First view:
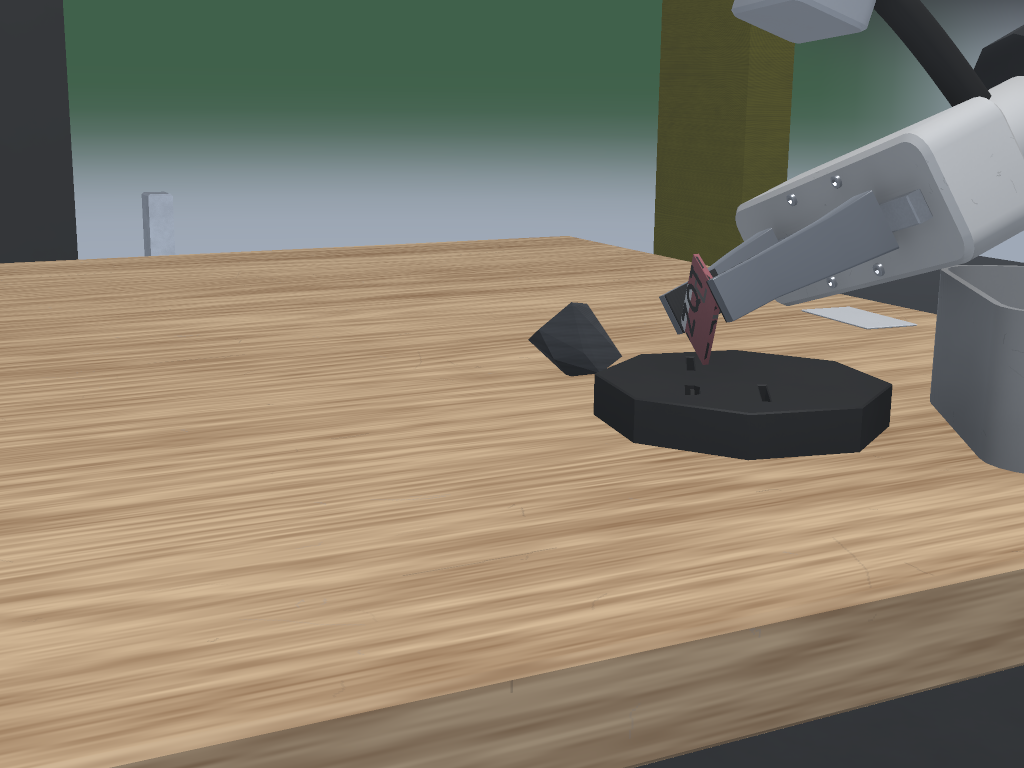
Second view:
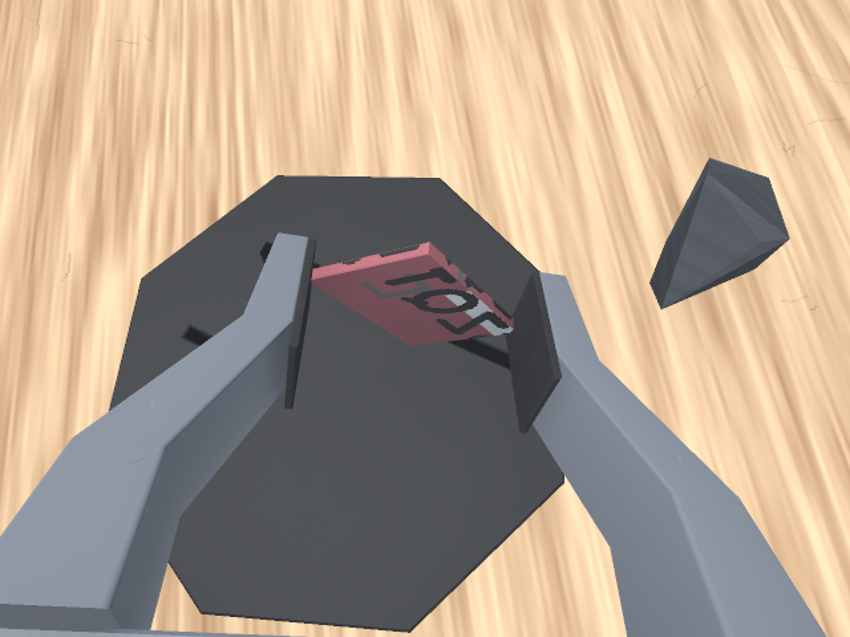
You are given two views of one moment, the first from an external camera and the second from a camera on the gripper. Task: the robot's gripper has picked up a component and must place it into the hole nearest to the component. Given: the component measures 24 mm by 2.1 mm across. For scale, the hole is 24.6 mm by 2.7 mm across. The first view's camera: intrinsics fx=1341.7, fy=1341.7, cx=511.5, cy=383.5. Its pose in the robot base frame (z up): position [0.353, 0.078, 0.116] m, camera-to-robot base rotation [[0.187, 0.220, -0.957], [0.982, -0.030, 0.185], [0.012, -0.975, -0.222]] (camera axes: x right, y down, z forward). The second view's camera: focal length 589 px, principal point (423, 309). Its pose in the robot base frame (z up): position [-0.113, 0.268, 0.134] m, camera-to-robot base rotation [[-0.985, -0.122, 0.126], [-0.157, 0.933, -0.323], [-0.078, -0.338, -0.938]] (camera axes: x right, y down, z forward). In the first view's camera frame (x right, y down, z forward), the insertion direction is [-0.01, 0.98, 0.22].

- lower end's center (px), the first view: (694, 344)
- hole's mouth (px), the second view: (464, 341)
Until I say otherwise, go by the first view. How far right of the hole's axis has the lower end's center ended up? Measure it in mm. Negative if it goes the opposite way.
+1.0
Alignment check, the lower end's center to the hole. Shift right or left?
left
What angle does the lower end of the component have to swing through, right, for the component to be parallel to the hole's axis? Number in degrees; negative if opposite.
+7
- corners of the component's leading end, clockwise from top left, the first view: (680, 324), (685, 323), (708, 364), (702, 365)
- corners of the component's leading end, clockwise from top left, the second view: (412, 337), (518, 322), (518, 333), (411, 346)
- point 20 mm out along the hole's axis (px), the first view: (692, 309)
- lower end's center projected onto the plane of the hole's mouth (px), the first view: (693, 363)
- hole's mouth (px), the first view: (690, 363)
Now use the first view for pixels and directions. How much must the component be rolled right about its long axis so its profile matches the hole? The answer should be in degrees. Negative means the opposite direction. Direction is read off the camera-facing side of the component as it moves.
-22
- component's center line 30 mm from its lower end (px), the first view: (707, 278)
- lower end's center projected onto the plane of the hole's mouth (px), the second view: (462, 345)
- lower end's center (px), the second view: (462, 335)
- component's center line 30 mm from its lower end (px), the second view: (371, 267)
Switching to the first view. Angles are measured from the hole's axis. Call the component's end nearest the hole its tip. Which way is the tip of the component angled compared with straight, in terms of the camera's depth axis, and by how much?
Away from the camera, 28°
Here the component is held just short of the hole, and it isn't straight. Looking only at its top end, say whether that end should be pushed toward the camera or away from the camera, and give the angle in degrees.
Away from the camera, 28°
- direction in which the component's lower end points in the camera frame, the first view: [-0.06, 0.75, 0.66]
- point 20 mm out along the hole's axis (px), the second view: (463, 309)
